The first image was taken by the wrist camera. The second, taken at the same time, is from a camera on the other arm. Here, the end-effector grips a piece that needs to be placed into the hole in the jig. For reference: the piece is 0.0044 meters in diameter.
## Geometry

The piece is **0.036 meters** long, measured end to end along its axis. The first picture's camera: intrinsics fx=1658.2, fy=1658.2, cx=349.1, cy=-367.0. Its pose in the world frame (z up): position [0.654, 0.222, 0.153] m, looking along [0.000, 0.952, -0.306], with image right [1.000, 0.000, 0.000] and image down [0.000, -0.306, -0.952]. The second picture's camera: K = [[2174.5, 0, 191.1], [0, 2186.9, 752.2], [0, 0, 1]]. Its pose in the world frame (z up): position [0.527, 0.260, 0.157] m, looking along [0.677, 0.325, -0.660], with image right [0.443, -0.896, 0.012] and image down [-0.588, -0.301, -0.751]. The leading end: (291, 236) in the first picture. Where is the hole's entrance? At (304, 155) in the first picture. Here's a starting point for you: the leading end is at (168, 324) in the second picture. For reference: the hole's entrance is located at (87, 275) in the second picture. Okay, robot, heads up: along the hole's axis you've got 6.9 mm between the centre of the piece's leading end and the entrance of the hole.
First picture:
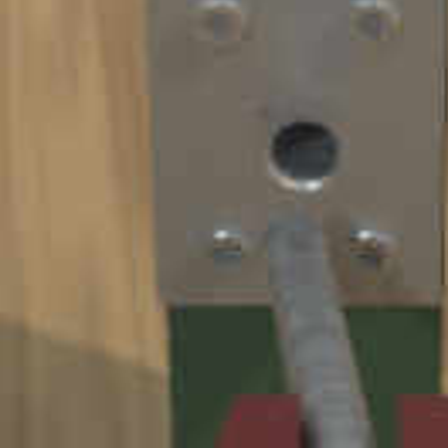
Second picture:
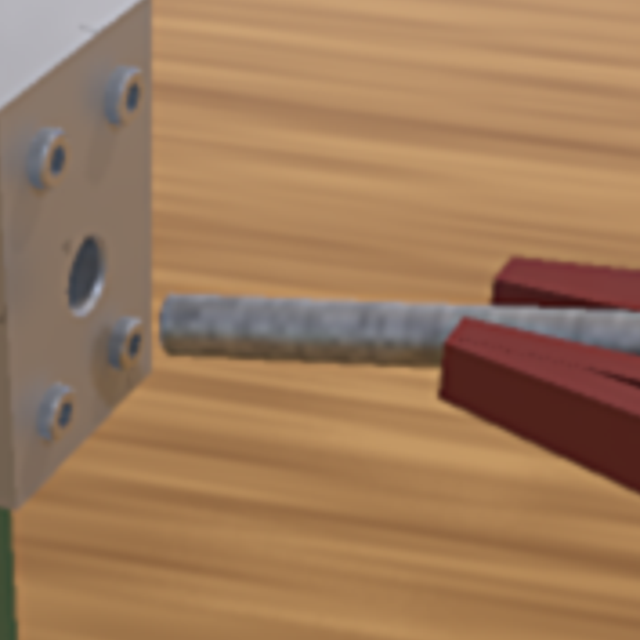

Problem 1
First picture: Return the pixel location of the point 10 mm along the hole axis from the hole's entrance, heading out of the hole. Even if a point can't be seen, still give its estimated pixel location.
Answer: (301, 243)
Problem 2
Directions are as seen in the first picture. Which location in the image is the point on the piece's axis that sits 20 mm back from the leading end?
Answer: (328, 411)
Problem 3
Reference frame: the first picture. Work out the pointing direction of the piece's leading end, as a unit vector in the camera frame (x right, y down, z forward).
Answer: [-0.14, -0.16, 0.98]
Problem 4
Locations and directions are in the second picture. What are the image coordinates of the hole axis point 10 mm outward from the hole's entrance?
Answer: (211, 308)
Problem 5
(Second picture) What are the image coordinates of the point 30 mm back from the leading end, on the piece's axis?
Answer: (586, 343)
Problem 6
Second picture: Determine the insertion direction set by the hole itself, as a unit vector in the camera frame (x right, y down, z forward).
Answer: [-0.90, -0.30, 0.33]
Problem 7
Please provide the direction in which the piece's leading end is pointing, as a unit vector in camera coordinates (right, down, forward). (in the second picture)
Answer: [-0.94, -0.10, 0.31]
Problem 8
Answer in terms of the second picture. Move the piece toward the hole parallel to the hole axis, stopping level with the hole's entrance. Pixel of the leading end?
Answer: (83, 302)
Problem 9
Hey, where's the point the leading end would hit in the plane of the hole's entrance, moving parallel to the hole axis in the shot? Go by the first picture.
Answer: (294, 176)
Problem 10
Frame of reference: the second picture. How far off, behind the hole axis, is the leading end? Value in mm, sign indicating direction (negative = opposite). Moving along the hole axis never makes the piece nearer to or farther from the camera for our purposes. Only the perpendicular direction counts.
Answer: 0.3
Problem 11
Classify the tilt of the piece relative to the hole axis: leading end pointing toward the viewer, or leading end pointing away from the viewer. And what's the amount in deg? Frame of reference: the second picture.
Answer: Toward, 3 degrees
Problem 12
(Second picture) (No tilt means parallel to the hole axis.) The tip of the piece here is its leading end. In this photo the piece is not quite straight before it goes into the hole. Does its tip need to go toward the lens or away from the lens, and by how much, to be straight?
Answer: Away from the lens, 3°
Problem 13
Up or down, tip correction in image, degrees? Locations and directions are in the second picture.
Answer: Up 11°
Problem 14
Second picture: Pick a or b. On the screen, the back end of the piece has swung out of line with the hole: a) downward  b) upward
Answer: b
